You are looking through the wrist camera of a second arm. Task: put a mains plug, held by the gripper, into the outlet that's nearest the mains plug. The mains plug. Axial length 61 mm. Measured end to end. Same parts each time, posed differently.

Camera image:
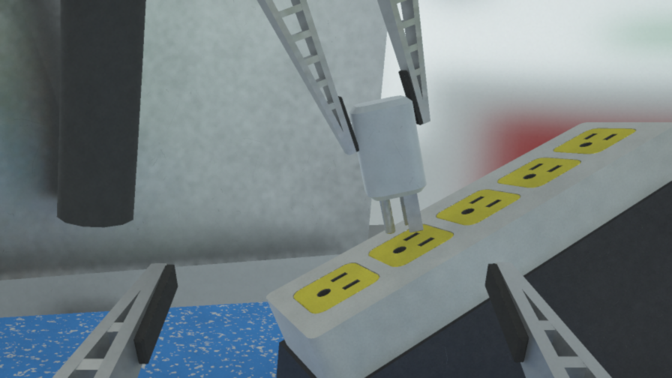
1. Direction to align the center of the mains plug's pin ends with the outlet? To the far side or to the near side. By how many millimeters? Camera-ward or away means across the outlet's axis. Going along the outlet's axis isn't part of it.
1.8 mm to the near side
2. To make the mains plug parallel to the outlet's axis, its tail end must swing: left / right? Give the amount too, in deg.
8 degrees left
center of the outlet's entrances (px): (409, 244)
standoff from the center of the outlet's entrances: 7.0 mm

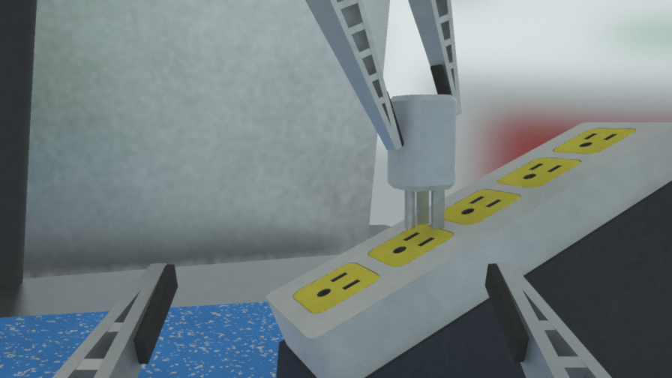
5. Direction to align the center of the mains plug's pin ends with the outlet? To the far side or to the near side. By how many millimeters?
2.5 mm to the near side
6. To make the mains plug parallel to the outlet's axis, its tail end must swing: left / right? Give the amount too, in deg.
19 degrees left
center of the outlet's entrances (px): (409, 244)
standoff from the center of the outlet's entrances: 5.2 mm

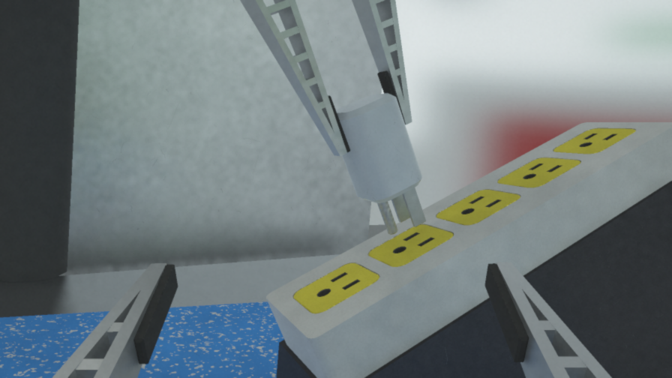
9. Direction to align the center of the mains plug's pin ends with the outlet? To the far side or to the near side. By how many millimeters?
0.0 mm
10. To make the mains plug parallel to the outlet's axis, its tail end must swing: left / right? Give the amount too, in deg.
0 degrees
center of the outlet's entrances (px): (409, 244)
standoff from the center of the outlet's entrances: 9.1 mm

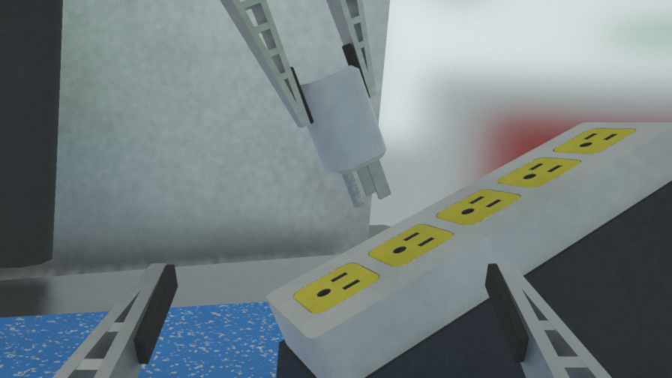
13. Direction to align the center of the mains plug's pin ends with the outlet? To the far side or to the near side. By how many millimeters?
5.6 mm to the near side
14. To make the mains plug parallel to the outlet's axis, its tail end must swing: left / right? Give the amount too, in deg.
0 degrees
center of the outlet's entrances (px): (409, 244)
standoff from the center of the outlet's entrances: 25.1 mm

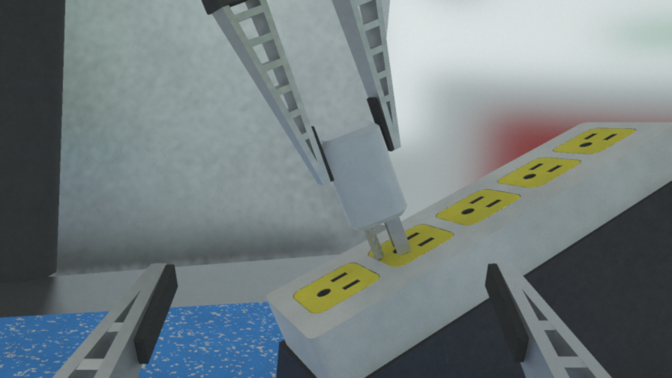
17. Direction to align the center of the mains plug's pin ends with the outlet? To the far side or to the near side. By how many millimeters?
4.0 mm to the far side
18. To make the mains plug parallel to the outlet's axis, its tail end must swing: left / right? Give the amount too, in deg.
0 degrees
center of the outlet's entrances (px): (409, 244)
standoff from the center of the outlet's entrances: 0.4 mm

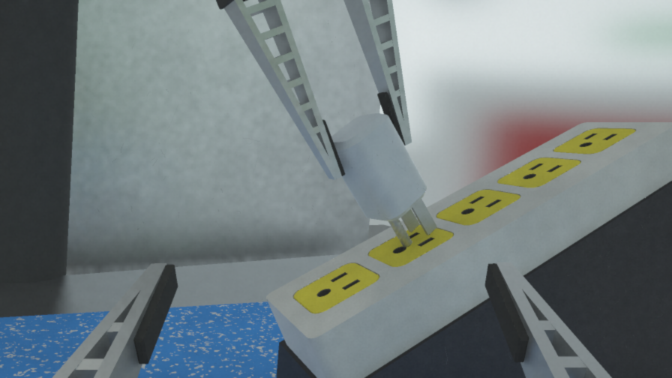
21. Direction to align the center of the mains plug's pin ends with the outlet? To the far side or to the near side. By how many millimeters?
1.9 mm to the near side
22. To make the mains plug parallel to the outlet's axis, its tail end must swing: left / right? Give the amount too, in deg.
10 degrees right
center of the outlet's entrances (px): (409, 244)
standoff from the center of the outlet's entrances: 1.6 mm

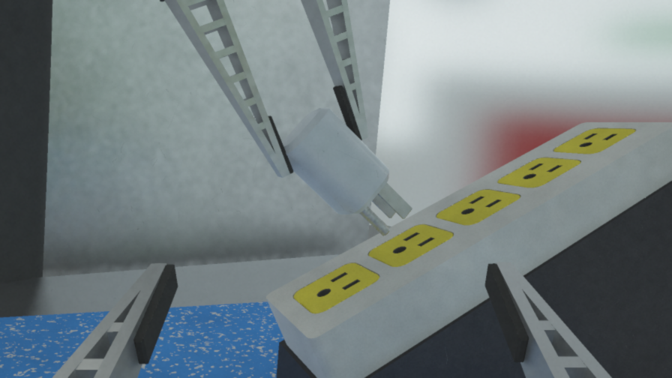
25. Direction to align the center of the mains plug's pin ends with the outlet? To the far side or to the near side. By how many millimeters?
4.7 mm to the far side
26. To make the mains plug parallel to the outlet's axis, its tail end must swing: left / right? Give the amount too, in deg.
24 degrees right
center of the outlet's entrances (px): (409, 244)
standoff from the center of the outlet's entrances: 14.4 mm

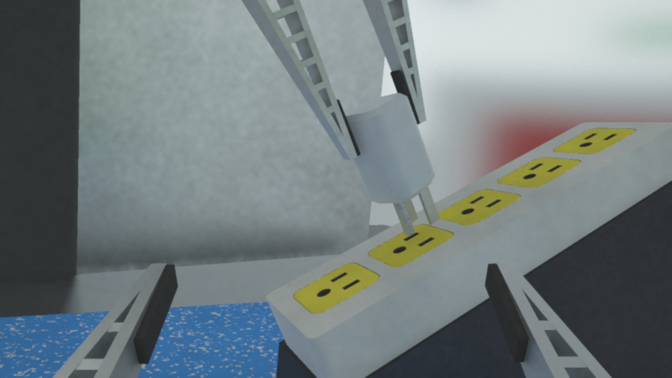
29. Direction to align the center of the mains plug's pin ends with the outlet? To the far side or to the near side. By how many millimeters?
1.3 mm to the far side
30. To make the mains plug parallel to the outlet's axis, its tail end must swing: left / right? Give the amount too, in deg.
2 degrees right
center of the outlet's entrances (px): (409, 244)
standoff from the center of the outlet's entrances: 7.2 mm
